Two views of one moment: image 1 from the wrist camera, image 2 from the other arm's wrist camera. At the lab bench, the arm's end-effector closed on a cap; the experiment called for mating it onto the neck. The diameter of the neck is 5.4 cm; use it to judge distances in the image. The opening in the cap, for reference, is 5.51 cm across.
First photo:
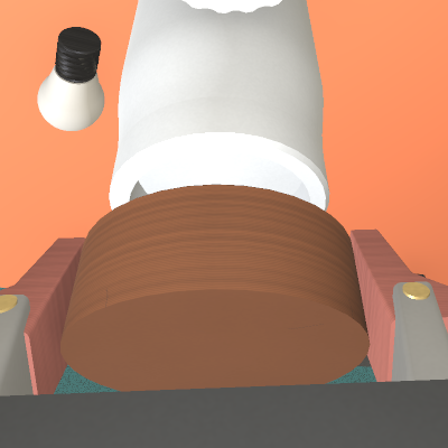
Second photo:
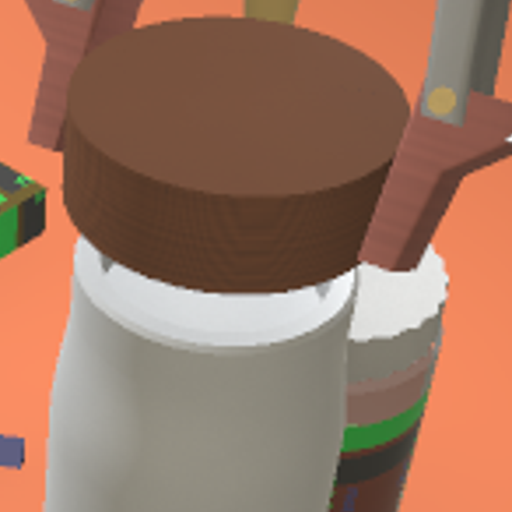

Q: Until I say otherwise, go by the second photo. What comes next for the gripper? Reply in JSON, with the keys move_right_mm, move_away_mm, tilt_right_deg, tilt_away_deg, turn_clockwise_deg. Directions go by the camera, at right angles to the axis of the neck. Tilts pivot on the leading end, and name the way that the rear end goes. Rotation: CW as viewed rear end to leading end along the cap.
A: {"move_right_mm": 0.0, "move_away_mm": 0.0, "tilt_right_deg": 0, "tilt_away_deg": 0, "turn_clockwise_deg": 0}
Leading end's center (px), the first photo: (220, 263)
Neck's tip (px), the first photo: (220, 209)
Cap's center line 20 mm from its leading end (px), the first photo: (218, 354)
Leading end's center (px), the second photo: (224, 195)
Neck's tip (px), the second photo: (215, 258)
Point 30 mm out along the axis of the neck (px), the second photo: (233, 123)
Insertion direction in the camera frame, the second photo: [0.01, 0.76, 0.65]
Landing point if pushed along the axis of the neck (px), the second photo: (215, 258)
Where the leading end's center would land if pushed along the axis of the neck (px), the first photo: (220, 209)
